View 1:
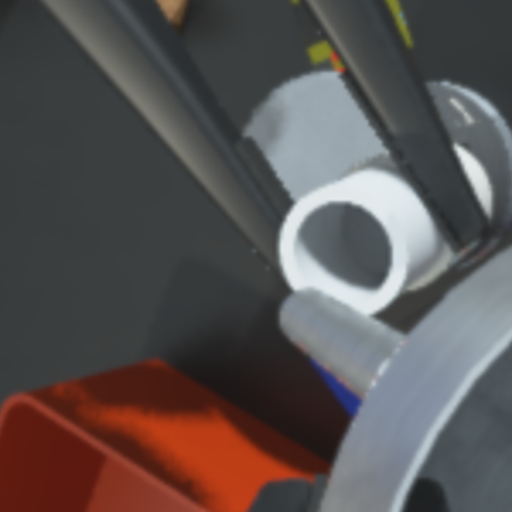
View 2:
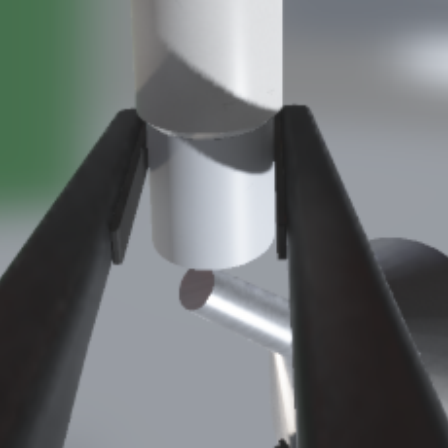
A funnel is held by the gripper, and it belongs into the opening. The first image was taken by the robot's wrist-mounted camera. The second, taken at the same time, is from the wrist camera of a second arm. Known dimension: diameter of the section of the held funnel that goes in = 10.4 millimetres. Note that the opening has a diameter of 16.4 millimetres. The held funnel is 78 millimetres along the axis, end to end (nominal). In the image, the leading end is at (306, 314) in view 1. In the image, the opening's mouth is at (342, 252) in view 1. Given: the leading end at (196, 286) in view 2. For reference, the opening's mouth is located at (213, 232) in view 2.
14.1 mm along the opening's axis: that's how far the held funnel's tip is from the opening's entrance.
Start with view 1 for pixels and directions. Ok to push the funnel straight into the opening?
Not yet. Tilt the funnel's back end 46.8° left and 4.4° up in the image, pivoting on its leading end. Shift the funnel 6.3 mm up in the image. Then guide it straight in.
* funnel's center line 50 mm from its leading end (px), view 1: (495, 444)
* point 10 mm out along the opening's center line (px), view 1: (319, 266)
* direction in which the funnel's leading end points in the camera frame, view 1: [-0.53, -0.24, 0.82]
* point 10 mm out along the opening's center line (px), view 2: (215, 283)
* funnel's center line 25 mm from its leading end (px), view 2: (274, 322)
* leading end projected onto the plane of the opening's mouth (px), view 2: (194, 217)
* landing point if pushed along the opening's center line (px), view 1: (340, 291)
